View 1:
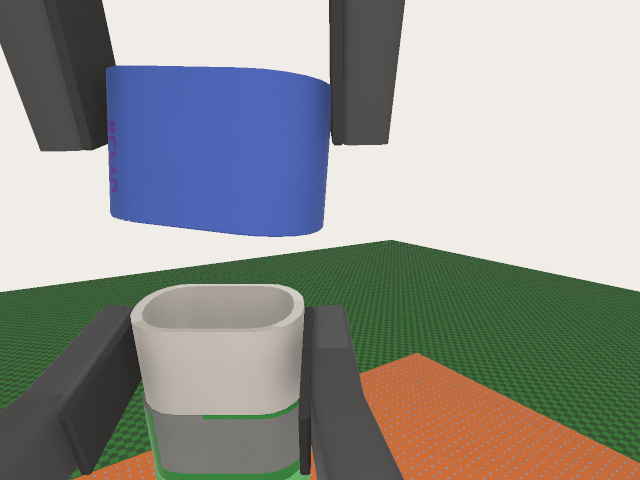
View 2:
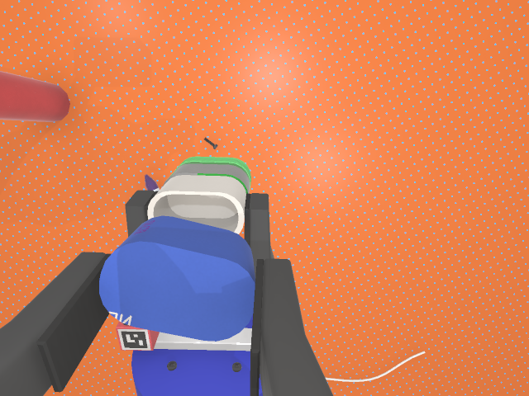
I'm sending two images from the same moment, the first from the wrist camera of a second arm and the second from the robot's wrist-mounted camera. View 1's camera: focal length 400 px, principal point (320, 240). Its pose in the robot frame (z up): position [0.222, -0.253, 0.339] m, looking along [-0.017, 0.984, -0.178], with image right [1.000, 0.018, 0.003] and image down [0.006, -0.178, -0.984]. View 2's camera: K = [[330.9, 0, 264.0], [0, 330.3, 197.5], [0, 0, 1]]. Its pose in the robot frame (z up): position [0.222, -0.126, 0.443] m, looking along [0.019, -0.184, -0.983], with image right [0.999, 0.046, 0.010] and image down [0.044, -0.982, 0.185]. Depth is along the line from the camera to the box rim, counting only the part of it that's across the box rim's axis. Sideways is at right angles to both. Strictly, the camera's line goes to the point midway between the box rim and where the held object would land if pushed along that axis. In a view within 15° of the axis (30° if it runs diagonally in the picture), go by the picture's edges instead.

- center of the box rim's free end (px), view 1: (220, 305)
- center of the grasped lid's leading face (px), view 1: (219, 219)
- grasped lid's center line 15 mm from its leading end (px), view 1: (220, 146)
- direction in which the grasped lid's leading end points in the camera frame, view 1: [-0.07, 0.98, 0.20]
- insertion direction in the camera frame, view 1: [0.00, 0.94, 0.35]
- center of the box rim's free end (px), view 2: (196, 217)
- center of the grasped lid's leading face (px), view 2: (192, 256)
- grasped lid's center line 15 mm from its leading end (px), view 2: (186, 274)
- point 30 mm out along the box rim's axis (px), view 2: (179, 253)
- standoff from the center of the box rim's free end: 23.4 mm
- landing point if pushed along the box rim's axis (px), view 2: (203, 228)
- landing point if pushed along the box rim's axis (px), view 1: (228, 316)

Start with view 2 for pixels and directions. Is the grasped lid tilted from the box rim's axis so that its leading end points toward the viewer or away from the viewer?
away

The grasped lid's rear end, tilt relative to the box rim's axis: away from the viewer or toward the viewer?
toward

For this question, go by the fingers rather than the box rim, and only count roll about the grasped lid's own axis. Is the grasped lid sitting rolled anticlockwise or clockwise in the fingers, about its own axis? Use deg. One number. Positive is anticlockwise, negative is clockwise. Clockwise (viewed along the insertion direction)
-14

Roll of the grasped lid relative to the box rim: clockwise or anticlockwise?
clockwise

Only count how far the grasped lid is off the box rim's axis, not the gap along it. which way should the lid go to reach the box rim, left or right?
left

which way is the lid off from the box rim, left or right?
right

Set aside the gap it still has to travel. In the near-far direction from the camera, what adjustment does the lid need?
Move it nearer the camera.

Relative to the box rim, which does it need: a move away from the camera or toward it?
toward
